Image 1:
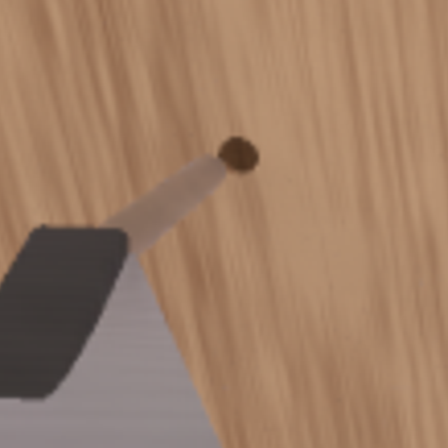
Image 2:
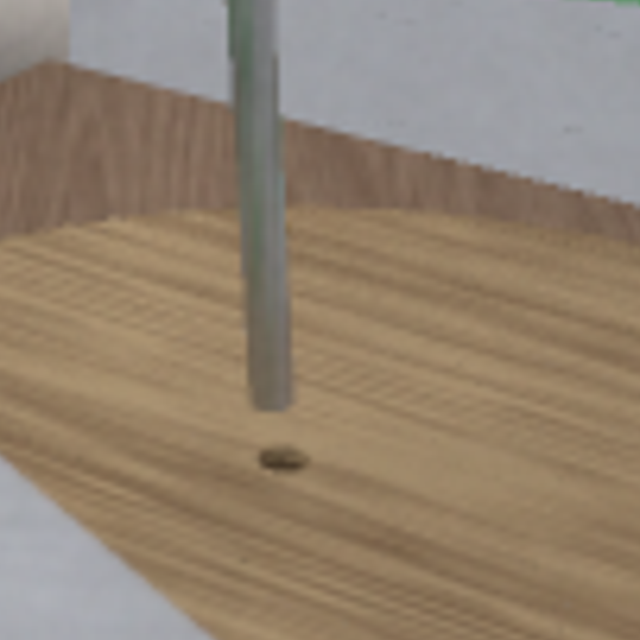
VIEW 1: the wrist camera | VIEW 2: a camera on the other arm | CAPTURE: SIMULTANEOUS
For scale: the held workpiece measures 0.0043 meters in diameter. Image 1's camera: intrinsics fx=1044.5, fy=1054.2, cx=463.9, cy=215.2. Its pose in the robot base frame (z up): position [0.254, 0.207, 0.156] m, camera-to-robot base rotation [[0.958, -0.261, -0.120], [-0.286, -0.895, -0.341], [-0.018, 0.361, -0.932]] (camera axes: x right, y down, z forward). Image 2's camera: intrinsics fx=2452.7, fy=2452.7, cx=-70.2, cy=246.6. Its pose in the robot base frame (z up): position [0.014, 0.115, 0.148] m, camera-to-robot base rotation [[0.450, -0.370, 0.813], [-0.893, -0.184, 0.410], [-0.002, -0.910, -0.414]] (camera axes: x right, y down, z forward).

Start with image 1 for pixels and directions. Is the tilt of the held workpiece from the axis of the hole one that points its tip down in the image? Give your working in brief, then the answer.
Tip at (208, 172)
20 mm back along its center line: (160, 208)
If it were straight, that would be at (159, 236)
The difference has a component of 27.0 px up in the image
At about 9.34 px/mm, that's 27.0 / 9.34 = 2.9 mm
Its tail end leans asin(2.9 / 20) = 8° that way, so its tip points down in the image
Answer: yes
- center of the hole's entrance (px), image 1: (238, 156)
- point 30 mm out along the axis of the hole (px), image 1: (171, 251)
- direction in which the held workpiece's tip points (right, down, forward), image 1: [0.00, -0.22, 0.97]
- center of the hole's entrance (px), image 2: (283, 459)
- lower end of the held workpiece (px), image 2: (272, 403)
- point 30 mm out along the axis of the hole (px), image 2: (302, 171)
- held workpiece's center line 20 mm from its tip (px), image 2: (261, 201)
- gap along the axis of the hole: 6.8 mm
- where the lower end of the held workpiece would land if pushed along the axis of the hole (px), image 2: (268, 466)
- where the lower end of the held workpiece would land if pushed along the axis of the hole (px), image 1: (221, 154)
